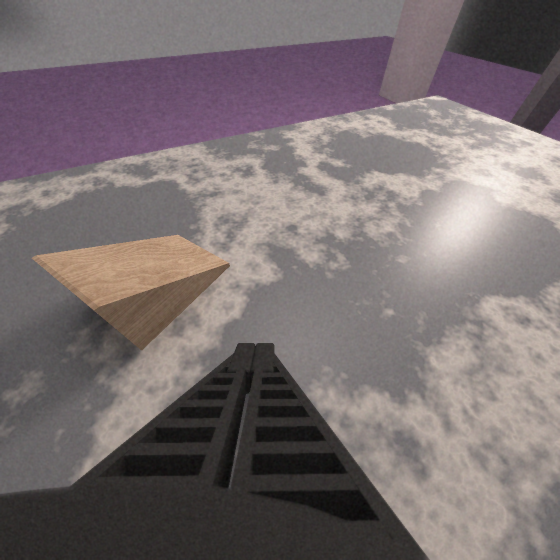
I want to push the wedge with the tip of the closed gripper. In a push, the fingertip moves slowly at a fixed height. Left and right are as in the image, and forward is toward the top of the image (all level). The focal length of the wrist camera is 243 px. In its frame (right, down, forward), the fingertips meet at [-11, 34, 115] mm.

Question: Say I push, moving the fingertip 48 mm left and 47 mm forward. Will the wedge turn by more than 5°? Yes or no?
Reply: Yes

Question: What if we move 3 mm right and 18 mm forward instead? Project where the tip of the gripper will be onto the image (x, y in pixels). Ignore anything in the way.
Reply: [263, 318]

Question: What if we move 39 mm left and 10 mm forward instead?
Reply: [177, 332]

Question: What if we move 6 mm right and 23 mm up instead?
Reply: [266, 331]

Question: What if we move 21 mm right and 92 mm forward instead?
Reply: [293, 225]

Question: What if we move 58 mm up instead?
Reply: [241, 275]
